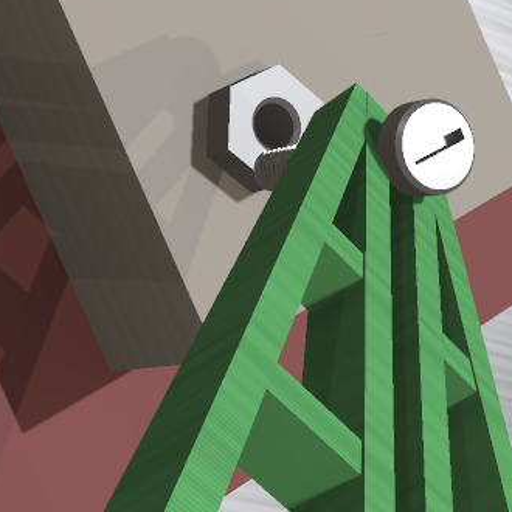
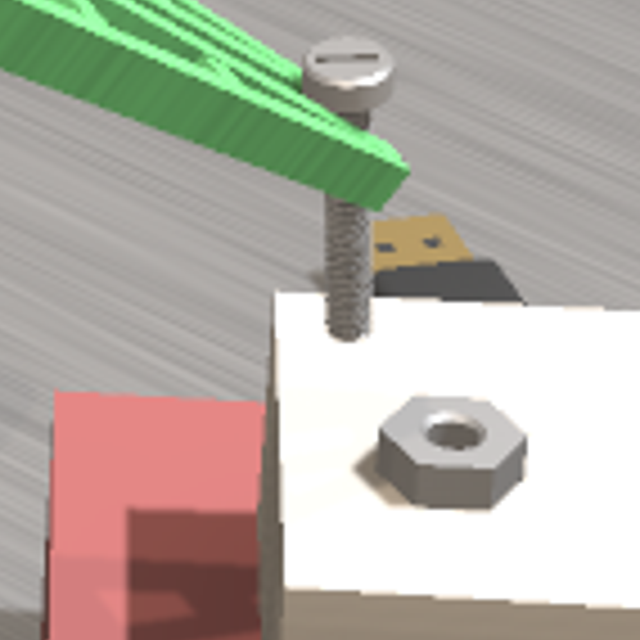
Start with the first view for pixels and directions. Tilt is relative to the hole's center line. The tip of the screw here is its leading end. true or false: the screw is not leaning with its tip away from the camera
false

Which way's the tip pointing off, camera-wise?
Away from the camera.

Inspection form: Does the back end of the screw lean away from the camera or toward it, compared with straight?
The back end leans 4° toward the camera.

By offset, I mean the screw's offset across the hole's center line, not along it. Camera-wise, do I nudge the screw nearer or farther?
farther

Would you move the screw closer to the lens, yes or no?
No

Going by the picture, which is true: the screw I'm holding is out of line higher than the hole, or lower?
lower

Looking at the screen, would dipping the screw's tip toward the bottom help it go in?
Yes

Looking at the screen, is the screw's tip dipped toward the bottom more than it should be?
No

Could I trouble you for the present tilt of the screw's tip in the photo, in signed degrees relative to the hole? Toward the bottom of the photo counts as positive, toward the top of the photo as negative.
-3°
